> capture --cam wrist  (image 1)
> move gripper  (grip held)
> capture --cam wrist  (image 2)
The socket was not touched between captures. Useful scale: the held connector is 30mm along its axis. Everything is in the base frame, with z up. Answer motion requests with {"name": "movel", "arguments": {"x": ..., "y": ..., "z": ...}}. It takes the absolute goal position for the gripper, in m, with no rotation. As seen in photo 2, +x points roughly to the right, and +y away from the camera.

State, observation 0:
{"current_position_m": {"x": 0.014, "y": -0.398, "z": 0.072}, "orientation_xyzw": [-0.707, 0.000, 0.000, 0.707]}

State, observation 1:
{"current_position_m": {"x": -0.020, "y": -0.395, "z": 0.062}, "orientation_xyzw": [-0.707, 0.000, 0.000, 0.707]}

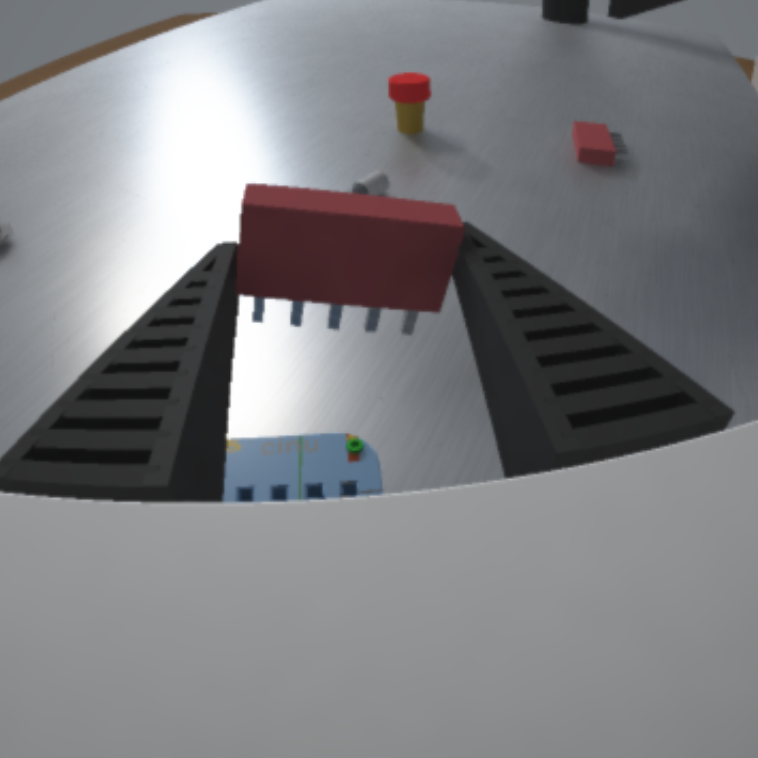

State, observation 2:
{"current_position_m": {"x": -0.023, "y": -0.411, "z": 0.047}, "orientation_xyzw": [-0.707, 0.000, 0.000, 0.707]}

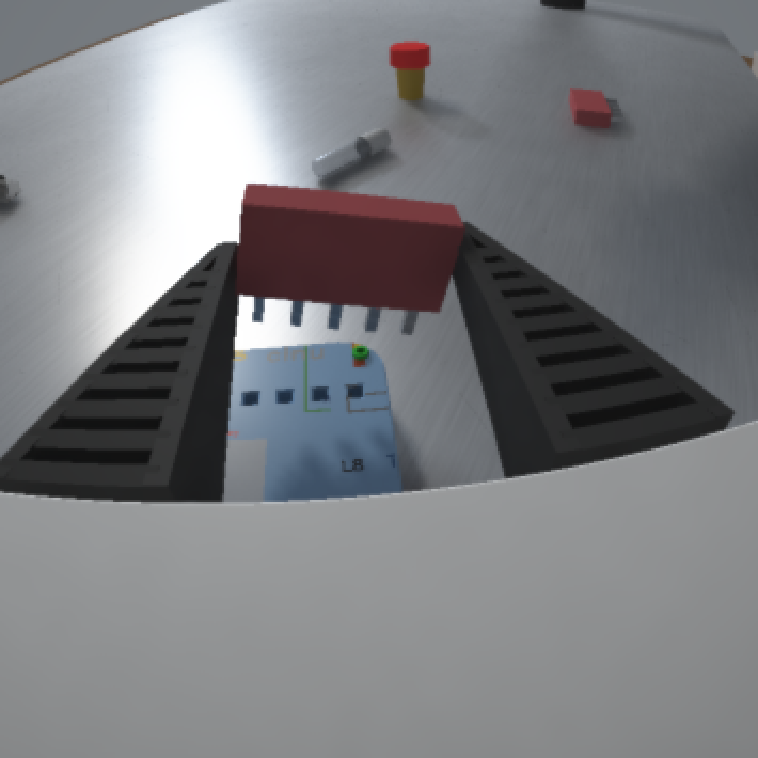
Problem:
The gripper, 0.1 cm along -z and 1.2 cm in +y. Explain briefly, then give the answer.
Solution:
Now at {"x": -0.023, "y": -0.411, "z": 0.047}
Move by {"x": 0.000, "y": 0.012, "z": -0.001}
x: -0.023 + 0.000 = -0.023
y: -0.411 + 0.012 = -0.399
z: 0.047 - 0.001 = 0.046
Answer: {"name": "movel", "arguments": {"x": -0.023, "y": -0.399, "z": 0.046}}

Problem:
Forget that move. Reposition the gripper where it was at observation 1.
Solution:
{"name": "movel", "arguments": {"x": -0.020, "y": -0.395, "z": 0.062}}

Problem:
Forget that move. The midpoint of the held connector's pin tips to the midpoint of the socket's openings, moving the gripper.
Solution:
{"name": "movel", "arguments": {"x": -0.035, "y": -0.416, "z": 0.031}}
